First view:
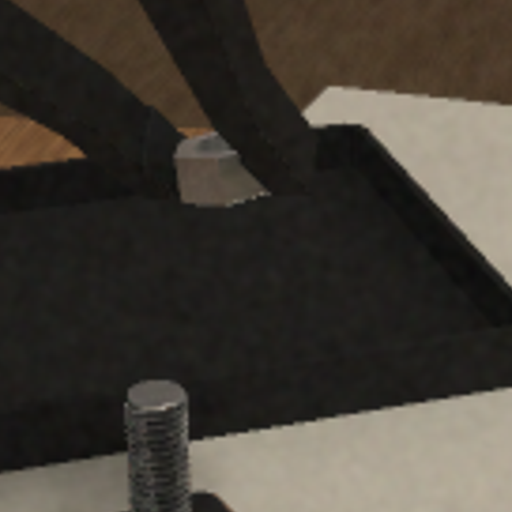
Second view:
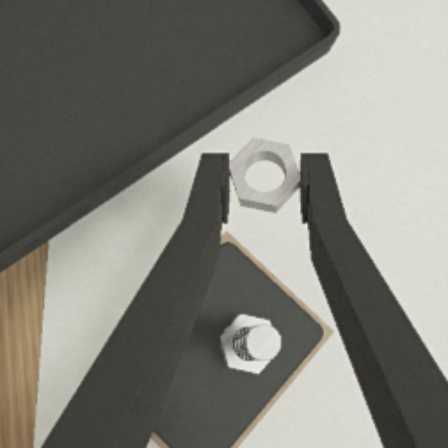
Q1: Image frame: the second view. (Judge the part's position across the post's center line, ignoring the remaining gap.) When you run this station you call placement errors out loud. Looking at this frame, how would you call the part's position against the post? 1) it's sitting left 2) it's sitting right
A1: 1

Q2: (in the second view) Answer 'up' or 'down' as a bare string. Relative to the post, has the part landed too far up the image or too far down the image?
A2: up

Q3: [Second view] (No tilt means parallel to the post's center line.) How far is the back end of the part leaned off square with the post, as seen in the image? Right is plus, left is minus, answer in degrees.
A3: -9°

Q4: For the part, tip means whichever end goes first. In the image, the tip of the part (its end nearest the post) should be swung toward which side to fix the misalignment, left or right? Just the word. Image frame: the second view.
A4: left
